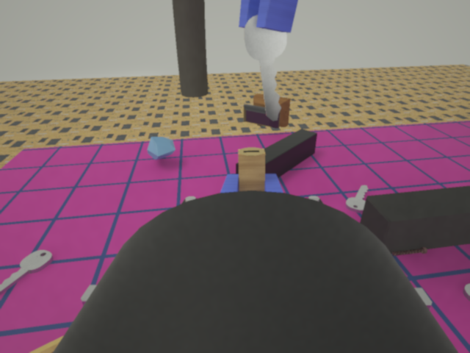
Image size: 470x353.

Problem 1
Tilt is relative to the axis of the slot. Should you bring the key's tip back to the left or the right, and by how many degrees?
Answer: The left, 8°
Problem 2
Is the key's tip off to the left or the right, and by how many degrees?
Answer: The right, 8°
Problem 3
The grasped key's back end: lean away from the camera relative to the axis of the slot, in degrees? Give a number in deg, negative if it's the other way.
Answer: -5
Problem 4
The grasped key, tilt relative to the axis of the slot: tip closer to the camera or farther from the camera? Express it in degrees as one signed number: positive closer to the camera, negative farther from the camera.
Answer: -5
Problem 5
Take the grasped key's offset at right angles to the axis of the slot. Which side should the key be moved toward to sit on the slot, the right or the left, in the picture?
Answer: left
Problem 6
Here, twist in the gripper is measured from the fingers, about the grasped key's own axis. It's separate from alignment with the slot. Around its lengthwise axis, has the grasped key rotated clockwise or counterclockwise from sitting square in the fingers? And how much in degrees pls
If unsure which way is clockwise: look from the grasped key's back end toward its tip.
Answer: Unclear from this view: somewhere between 42° clockwise and 12° clockwise. I'd look again from closer, or from another side.
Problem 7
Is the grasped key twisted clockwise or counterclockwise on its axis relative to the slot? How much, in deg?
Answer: Hard to tell from this view: probably between 19° clockwise and 11° counterclockwise. I'd look again from closer, or from another side.
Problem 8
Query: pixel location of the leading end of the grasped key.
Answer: (274, 119)
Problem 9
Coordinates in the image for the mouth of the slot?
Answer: (251, 151)
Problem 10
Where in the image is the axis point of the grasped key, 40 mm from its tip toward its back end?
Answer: (264, 30)
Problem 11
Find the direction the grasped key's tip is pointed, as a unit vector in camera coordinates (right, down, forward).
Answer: [0.17, 0.87, 0.46]
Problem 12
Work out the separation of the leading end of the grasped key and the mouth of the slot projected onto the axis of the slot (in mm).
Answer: 16.1 mm
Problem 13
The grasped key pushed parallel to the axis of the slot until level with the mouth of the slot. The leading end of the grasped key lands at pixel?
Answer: (273, 151)
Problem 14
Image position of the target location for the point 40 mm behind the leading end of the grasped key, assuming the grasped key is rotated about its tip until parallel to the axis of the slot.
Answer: (277, 28)
